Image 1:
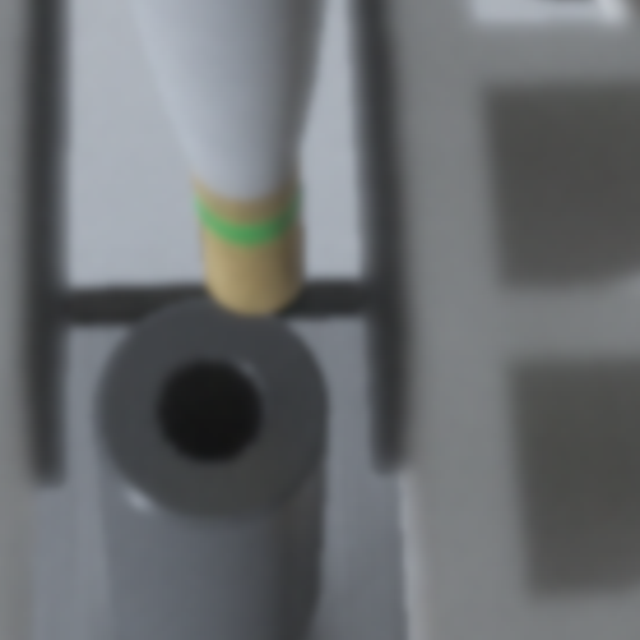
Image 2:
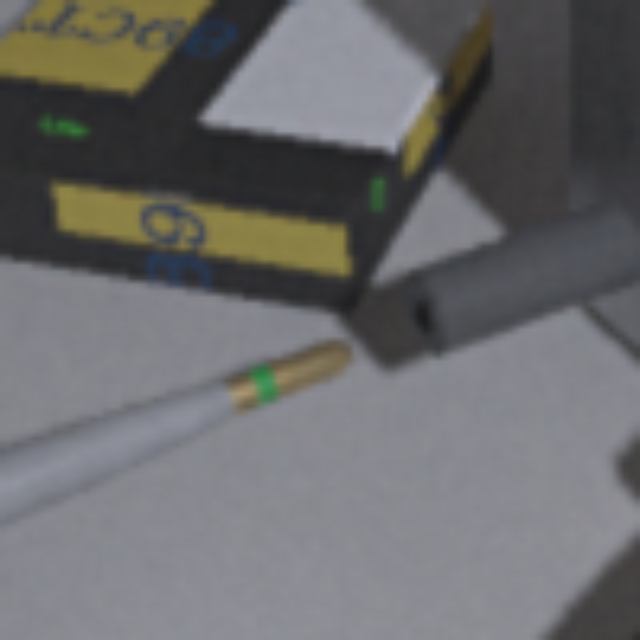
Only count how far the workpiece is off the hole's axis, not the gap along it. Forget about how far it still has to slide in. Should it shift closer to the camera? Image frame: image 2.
Yes
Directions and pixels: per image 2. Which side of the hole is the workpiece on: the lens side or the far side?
the far side
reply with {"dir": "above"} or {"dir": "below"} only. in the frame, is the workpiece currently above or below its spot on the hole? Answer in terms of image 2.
{"dir": "below"}
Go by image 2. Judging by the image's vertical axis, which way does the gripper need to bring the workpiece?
Up
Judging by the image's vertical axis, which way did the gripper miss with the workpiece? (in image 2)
Down
